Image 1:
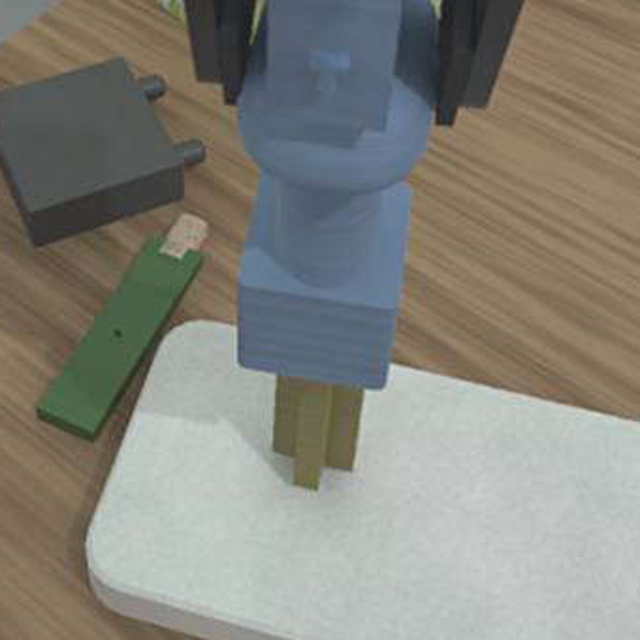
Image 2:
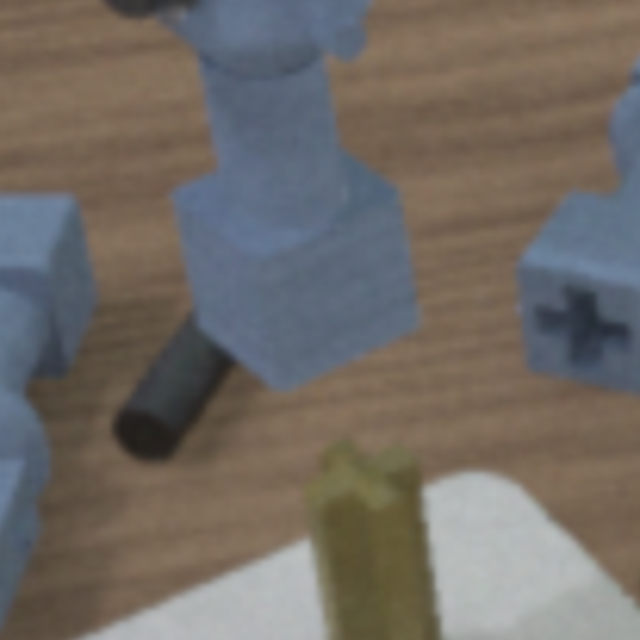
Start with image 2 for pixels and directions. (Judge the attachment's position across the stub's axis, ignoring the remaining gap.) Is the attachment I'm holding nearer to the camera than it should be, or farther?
It's farther than it should be.

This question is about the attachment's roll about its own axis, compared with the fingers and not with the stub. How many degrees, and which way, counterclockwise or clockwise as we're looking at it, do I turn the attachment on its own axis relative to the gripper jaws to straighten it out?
4 degrees counterclockwise

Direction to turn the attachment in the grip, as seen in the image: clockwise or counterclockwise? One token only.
counterclockwise

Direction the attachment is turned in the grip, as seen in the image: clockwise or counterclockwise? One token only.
clockwise

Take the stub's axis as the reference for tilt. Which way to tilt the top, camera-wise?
Toward the camera.

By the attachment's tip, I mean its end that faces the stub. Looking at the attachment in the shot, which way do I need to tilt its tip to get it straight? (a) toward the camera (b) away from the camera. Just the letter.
b

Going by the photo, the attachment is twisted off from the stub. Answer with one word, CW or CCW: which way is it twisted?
CCW

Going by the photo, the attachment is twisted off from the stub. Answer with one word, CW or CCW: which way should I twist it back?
CW

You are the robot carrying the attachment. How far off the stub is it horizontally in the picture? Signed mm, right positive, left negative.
-3.1 mm
